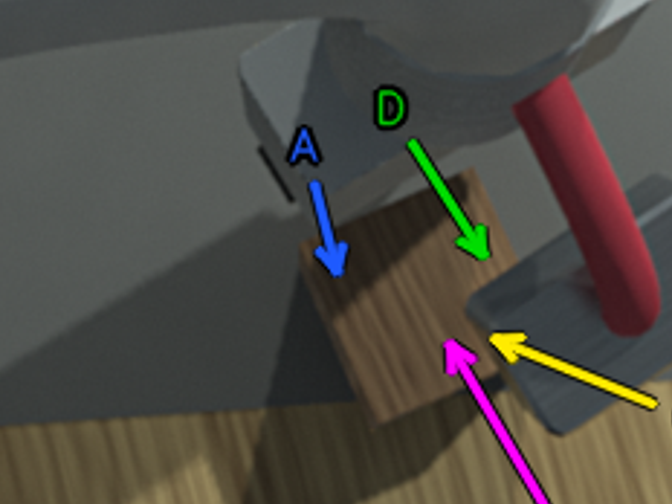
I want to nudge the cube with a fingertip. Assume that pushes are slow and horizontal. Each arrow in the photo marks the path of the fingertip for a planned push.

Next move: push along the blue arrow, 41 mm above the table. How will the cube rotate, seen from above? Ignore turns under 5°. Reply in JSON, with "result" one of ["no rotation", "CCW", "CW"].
{"result": "CCW"}
